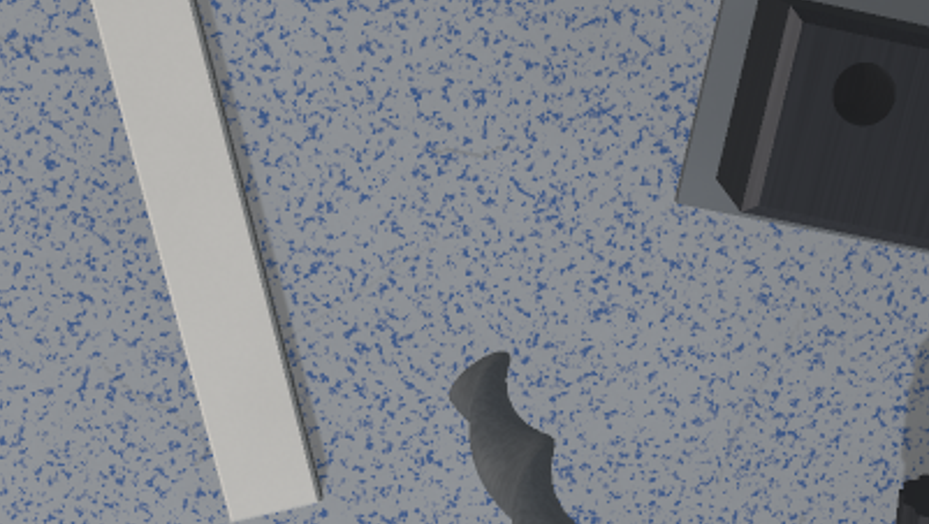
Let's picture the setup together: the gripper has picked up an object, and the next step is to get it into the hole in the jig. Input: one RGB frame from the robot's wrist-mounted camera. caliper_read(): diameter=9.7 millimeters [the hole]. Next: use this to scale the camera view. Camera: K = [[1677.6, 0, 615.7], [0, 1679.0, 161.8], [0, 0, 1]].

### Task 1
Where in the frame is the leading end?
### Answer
[479, 377]
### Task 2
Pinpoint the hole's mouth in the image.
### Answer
[864, 94]
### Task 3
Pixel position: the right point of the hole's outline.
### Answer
[895, 93]
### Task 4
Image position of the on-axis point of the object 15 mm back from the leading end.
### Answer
[511, 445]
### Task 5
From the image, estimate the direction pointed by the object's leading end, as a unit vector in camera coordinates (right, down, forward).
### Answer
[-0.27, -0.30, 0.92]
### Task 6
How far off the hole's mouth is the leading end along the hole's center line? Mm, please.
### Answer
82 mm
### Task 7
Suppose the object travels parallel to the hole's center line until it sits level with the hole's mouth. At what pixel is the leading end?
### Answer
[471, 200]
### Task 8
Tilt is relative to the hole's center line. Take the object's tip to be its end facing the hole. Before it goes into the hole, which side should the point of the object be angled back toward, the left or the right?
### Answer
It should be angled back toward the right.
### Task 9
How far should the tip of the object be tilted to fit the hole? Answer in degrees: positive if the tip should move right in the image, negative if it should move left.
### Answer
+10°
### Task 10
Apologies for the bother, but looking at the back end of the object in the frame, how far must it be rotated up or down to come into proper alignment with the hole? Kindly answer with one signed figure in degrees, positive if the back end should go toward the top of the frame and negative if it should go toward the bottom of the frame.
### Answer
+6°
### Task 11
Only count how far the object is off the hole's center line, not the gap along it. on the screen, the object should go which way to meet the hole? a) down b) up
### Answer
b
